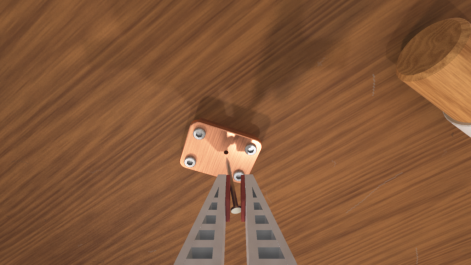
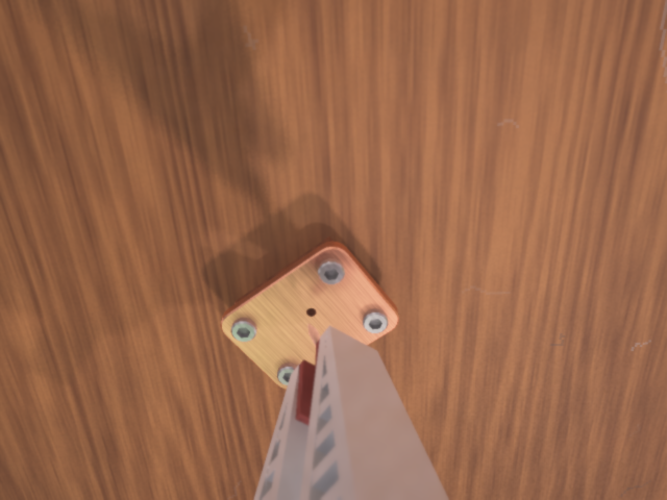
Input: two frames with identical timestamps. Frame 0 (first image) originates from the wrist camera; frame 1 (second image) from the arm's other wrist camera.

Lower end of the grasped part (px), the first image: (226, 157)
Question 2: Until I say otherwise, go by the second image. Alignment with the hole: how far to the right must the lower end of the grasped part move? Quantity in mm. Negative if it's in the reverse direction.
0
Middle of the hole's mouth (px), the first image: (226, 152)
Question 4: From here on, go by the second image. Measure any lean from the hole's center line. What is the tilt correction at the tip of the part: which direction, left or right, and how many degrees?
Right, 19°
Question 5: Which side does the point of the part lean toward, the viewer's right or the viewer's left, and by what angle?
The viewer's left, 19°
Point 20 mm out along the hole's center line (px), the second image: (308, 364)
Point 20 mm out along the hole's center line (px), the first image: (224, 175)
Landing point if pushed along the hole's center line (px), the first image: (227, 151)
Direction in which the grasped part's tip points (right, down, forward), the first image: [-0.16, -0.69, 0.71]
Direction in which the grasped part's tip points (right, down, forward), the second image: [-0.33, -0.45, 0.83]
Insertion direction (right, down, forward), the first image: [0.00, -0.46, 0.89]
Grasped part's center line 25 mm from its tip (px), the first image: (234, 201)
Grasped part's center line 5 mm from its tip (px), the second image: (315, 336)
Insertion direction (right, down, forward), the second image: [0.00, -0.46, 0.89]
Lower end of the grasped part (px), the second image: (308, 323)
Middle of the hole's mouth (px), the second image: (311, 312)
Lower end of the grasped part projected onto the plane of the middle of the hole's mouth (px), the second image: (309, 309)
